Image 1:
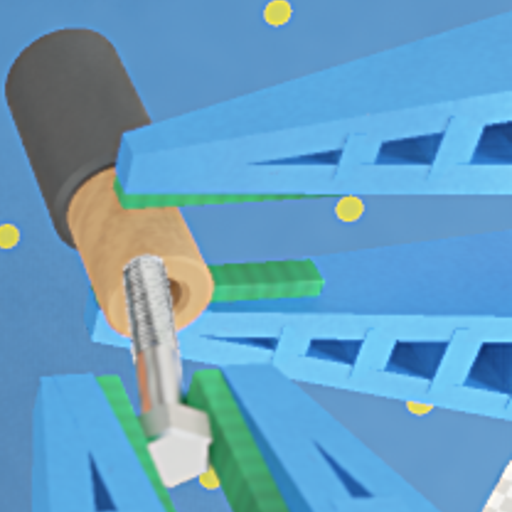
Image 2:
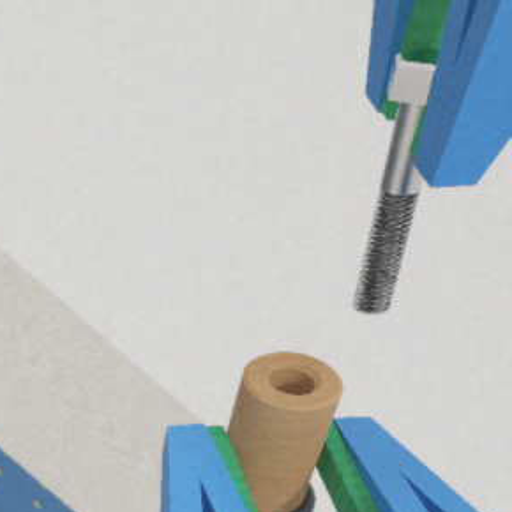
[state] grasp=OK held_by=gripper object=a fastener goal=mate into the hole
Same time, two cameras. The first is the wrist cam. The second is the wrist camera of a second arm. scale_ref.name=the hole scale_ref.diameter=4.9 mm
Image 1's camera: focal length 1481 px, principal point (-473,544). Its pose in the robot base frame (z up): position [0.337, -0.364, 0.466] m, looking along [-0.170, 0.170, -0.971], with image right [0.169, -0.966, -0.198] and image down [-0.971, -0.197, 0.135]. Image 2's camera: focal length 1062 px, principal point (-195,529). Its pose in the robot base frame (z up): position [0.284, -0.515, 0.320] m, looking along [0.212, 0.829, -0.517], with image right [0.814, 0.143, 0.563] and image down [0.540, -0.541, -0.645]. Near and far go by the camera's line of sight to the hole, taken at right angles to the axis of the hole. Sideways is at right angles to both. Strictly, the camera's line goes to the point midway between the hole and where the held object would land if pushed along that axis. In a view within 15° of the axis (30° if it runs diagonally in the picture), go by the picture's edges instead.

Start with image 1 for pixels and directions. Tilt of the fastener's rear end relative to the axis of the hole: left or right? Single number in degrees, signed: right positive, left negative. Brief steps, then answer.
Tip at (143,270)
20 mm back along its center line: (163,408)
If it were straight, that would be at (203,405)
The difference has a component of 37.1 px left
At about 12.39 px/mm, that's 37.1 / 12.39 = 3.0 mm
Its rear end leans asin(3.0 / 20) = 9° that way, so its tip points right
Final answer: -9

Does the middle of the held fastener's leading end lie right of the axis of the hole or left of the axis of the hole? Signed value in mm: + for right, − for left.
-0.1

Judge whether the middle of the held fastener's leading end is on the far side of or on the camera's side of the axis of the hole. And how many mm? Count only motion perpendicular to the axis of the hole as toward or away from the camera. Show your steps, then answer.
Image 1: tip at (143,270), hole at (158,300)
Image 2: tip at (370,307), hole at (293,377)
Let g be the gap along the axis, d the offset away from image 1's camera, and s the offset to the right in image 1
s ≈ -0.1 mm
In image 1 it looks -3.3 mm out along the axis: 0.66 g + 0.75 d = -3.3
In image 2 it looks 9.4 mm out along the axis: 0.81 g - 0.48 d - 0.35 s = 9.4
Solving: g = 5.9 mm, d = -9.6 mm
Final answer: camera's side, 9.6 mm

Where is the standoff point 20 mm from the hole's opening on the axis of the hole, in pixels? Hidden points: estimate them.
(215,429)

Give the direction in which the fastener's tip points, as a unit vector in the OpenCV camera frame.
[0.19, -0.73, 0.66]

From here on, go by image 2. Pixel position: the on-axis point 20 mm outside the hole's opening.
(343,220)

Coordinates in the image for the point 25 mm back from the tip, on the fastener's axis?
(427,74)

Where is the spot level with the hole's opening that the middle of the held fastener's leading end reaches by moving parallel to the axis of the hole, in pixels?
(355,349)

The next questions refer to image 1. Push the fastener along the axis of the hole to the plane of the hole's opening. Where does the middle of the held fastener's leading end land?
(128,235)

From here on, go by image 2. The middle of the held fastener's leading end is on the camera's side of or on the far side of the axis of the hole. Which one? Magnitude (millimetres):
far side, 8.0 mm

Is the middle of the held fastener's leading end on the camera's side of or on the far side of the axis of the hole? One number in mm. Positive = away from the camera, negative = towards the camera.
+8.0

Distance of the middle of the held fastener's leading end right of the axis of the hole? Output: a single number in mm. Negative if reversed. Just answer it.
+5.3

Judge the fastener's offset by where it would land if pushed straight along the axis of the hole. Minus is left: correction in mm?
-5.3 mm
